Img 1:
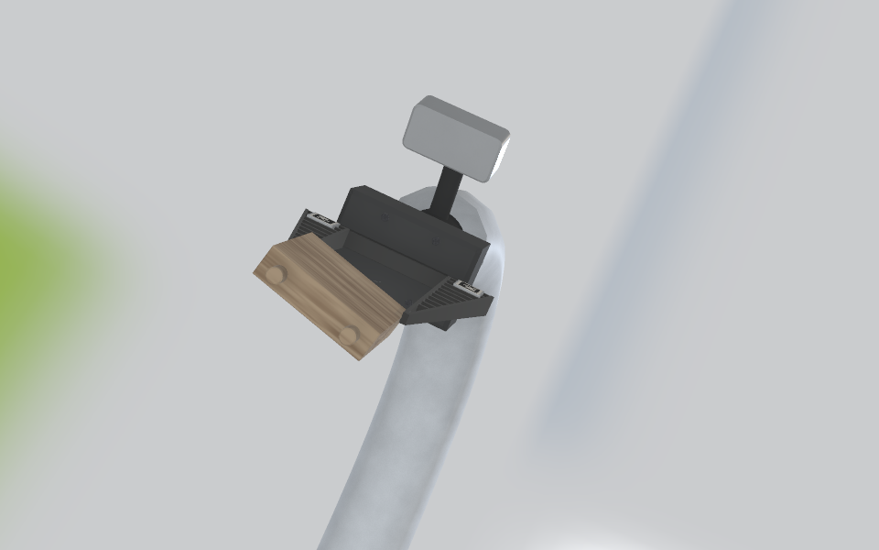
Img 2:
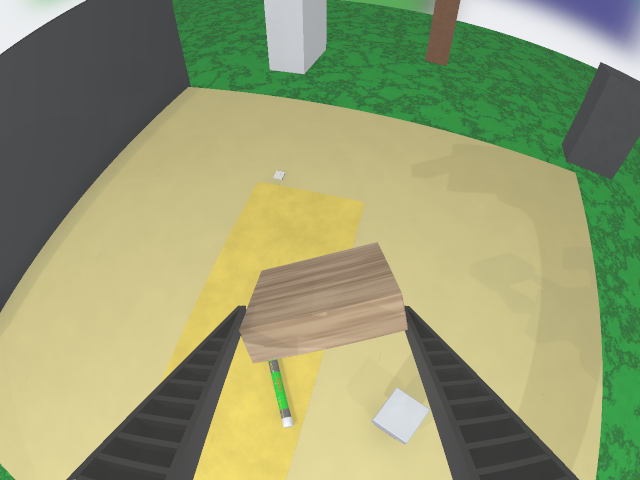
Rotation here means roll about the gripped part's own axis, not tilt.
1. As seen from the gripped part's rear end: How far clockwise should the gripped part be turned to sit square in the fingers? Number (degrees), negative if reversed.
15
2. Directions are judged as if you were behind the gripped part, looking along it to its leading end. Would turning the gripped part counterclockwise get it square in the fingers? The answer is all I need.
no
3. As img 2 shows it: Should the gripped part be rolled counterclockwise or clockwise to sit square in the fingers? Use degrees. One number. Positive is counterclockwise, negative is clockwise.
-15
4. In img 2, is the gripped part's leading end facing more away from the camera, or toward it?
away
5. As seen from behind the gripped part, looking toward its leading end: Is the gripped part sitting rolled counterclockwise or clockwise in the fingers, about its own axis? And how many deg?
counterclockwise, 15 degrees
